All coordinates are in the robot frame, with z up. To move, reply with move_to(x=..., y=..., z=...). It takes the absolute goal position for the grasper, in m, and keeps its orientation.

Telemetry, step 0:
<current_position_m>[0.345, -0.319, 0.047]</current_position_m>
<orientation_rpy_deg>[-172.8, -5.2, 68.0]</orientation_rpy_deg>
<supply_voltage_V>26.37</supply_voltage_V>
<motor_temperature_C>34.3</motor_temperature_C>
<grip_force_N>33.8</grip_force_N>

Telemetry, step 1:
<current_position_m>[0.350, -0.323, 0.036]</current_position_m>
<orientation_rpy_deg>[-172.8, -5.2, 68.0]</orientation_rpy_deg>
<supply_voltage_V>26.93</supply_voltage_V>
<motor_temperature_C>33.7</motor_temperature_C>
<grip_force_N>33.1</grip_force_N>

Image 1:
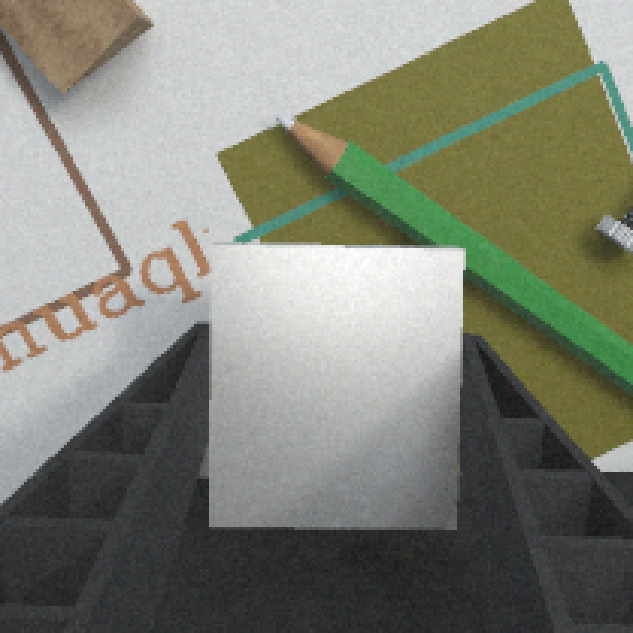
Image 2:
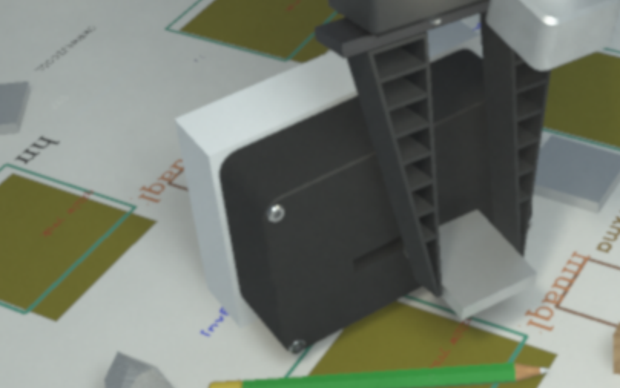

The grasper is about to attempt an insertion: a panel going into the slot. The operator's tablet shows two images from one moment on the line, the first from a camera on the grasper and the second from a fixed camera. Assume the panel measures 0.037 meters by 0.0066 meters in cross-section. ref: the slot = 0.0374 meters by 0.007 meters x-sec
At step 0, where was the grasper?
[0.345, -0.319, 0.047]
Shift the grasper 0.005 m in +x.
move_to(x=0.355, y=-0.323, z=0.036)
